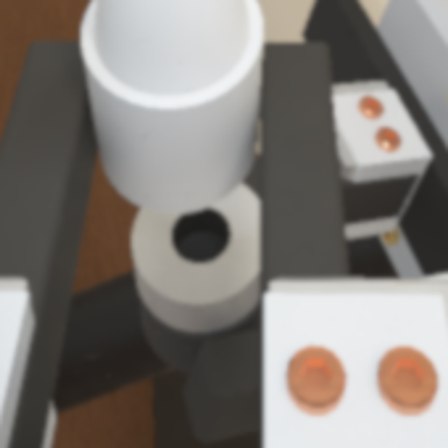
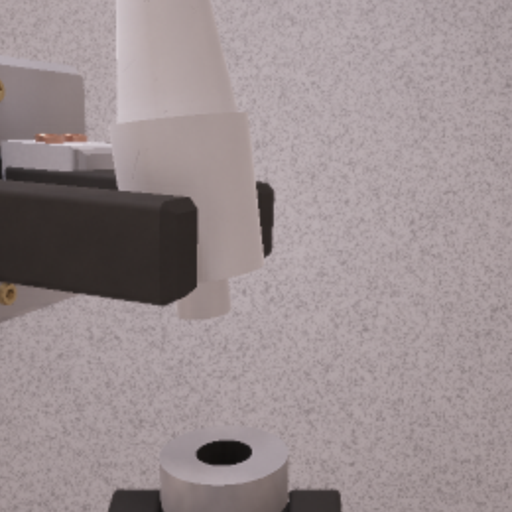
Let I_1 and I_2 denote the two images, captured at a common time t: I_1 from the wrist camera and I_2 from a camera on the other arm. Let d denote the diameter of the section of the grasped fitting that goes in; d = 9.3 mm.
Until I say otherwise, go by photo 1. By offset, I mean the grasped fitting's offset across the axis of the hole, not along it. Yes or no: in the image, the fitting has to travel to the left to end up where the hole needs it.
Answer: No
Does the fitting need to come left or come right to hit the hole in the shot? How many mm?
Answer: Right, 2.4 mm
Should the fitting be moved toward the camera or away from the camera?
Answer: away from the camera
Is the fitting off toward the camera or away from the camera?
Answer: toward the camera
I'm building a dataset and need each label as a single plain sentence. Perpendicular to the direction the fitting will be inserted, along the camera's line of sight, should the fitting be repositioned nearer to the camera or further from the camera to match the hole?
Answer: It should be repositioned further from the camera.
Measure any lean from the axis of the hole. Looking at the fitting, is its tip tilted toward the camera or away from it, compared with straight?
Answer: away
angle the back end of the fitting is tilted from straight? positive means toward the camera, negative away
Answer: +6°
